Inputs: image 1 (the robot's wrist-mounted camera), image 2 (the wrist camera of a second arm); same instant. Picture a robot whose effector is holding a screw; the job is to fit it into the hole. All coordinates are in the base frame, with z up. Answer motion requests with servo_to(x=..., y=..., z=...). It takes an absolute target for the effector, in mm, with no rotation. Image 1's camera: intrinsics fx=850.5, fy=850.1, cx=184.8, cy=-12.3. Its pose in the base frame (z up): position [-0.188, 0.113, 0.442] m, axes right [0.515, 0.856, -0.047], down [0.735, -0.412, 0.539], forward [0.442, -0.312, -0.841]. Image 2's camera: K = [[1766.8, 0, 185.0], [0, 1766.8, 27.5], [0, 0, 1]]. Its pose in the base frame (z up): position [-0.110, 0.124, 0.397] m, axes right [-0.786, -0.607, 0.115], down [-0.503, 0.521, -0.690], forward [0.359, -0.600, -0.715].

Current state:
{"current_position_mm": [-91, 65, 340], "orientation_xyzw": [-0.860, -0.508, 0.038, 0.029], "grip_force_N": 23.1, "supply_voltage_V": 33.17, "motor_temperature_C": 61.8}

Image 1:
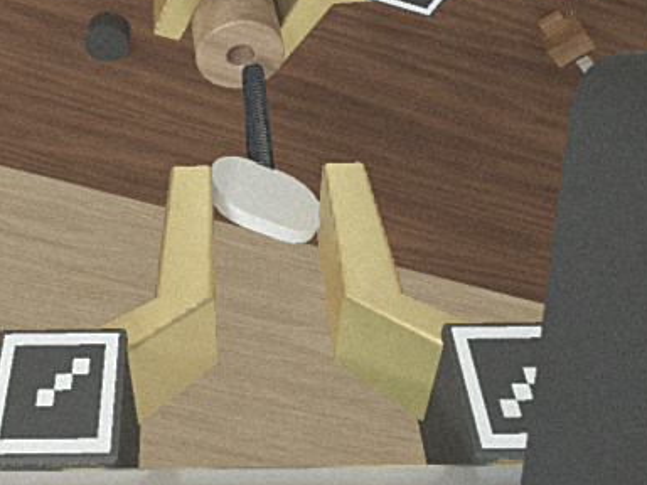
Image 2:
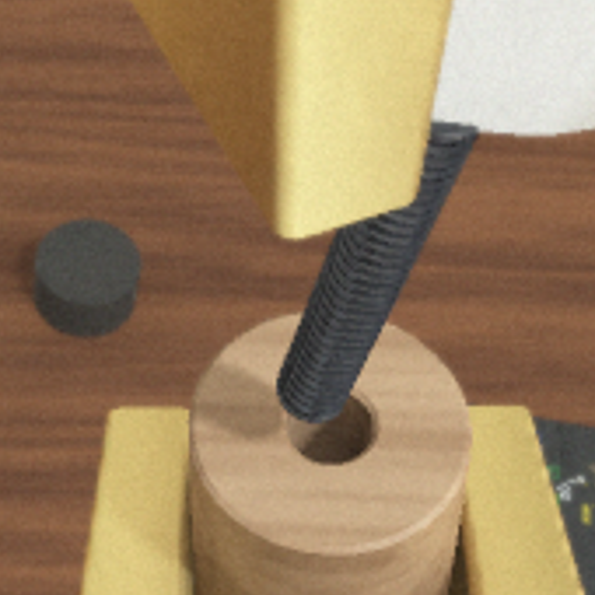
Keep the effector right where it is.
servo_to(x=-91, y=65, z=340)
